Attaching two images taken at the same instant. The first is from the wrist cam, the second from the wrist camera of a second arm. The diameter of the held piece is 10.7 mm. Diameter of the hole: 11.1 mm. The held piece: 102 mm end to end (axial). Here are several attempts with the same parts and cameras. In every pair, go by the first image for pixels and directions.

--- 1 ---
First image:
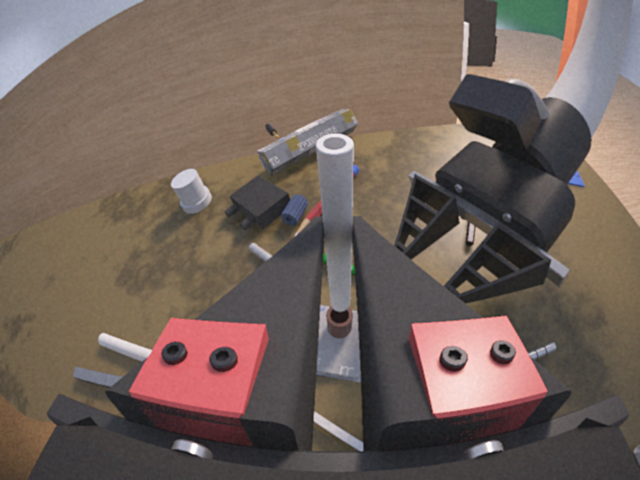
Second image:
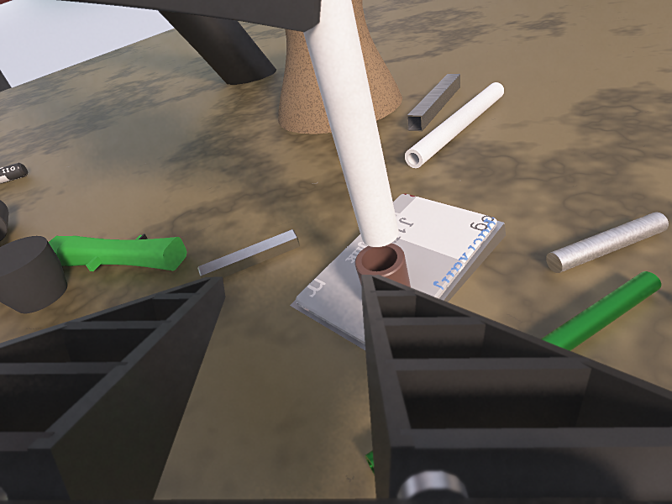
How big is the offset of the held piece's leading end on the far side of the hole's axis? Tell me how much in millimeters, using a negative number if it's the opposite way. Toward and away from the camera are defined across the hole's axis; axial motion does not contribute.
+2.6

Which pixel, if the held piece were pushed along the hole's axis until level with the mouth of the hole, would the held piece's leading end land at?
(340, 310)

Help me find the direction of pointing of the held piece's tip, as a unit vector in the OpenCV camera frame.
[0.07, 0.61, 0.79]

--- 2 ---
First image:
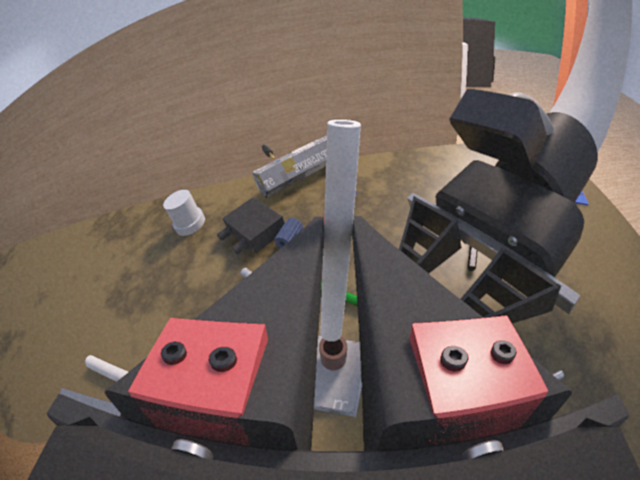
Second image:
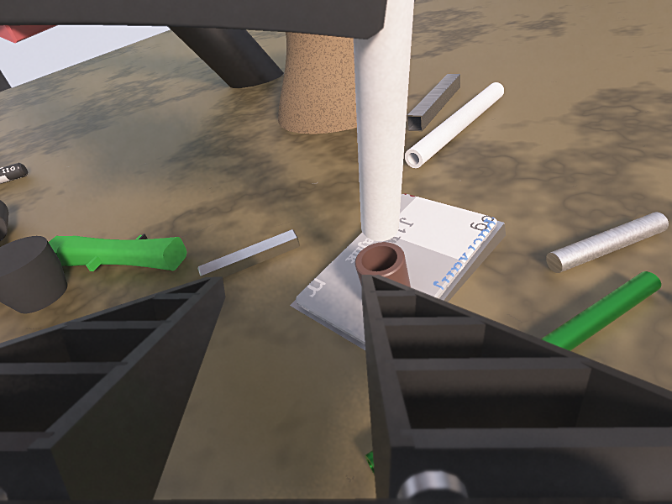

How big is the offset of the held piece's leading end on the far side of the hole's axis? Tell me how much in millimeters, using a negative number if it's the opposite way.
+2.3

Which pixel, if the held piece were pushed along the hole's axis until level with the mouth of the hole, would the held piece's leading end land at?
(331, 342)

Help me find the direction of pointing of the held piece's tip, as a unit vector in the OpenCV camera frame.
[-0.02, 0.83, 0.56]

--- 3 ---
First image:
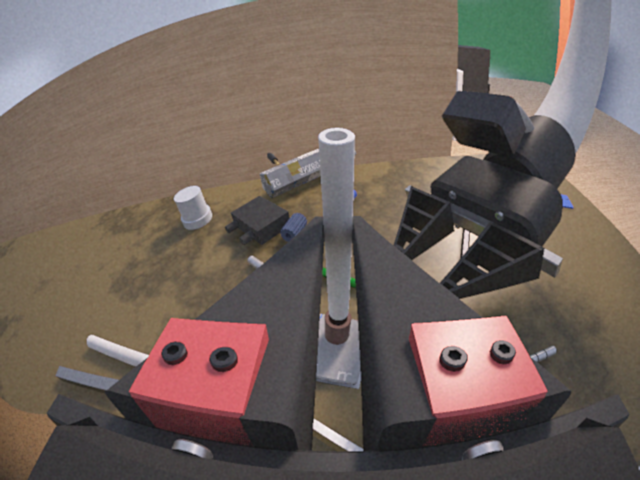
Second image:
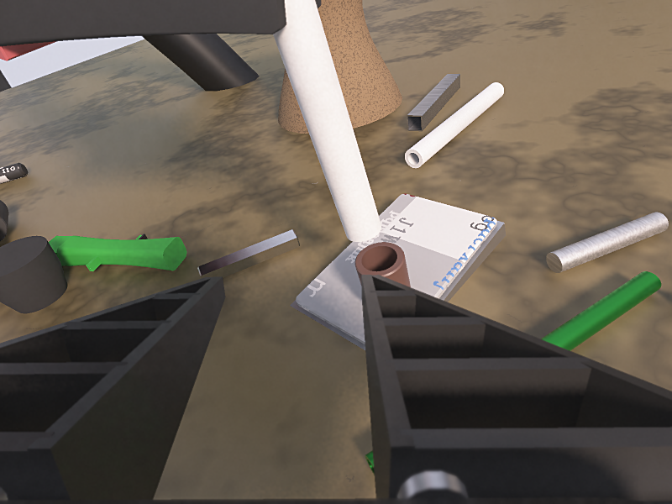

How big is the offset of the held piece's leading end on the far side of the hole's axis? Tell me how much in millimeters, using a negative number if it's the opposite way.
-3.0

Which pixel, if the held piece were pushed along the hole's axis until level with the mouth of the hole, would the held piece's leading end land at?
(338, 322)

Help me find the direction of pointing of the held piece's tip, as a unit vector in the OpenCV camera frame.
[0.05, 0.68, 0.73]

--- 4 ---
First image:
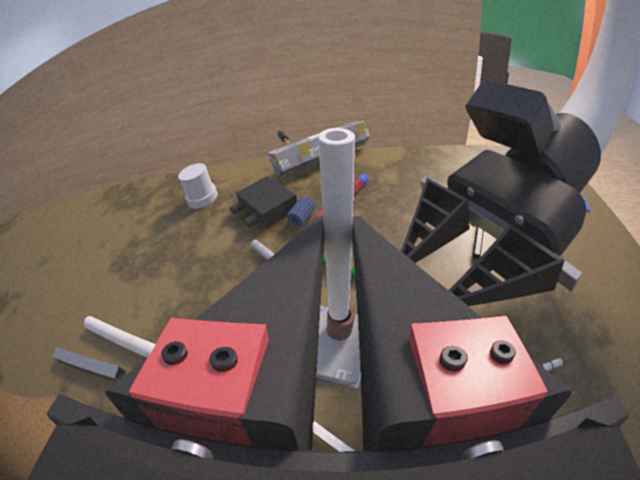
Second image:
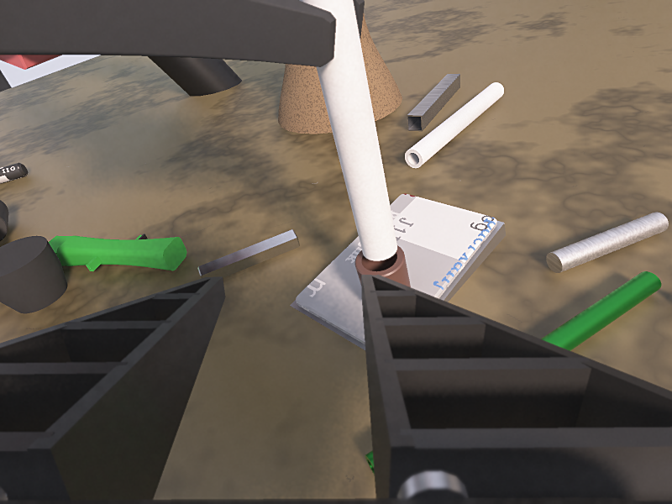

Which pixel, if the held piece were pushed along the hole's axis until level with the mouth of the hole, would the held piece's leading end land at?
(338, 313)

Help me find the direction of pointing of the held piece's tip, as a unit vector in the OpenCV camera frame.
[0.05, 0.68, 0.73]
